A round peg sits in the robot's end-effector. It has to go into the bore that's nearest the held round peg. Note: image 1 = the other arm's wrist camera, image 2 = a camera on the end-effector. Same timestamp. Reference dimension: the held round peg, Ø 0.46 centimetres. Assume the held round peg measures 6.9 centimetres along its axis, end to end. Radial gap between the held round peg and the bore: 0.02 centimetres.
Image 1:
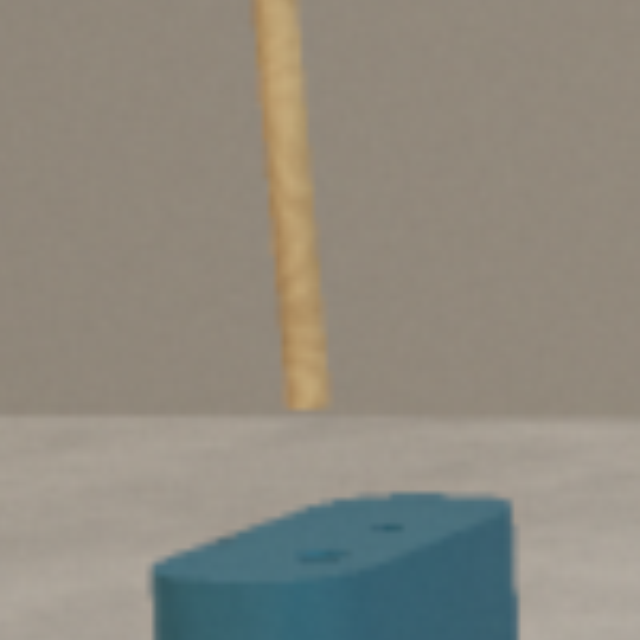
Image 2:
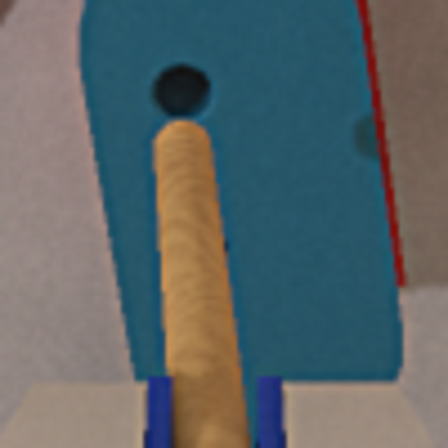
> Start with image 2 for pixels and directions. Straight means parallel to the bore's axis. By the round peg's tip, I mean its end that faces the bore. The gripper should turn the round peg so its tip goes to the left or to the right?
So the tip goes to the right.

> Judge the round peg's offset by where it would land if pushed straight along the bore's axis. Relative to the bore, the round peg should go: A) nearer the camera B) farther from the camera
B

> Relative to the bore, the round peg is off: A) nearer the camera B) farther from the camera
A
